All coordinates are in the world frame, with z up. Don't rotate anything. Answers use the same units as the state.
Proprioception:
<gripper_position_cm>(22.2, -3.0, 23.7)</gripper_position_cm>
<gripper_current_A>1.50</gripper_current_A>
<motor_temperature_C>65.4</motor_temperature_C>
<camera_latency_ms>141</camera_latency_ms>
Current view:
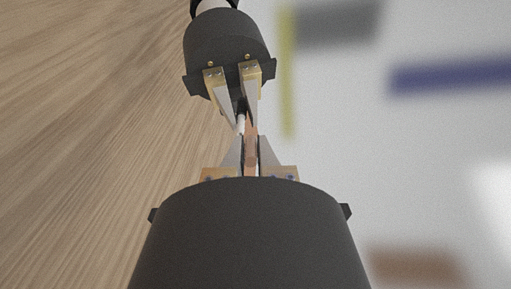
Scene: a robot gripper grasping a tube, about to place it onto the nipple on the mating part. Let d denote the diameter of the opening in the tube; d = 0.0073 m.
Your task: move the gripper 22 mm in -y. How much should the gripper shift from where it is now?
(0.0, -2.2, 0.0)
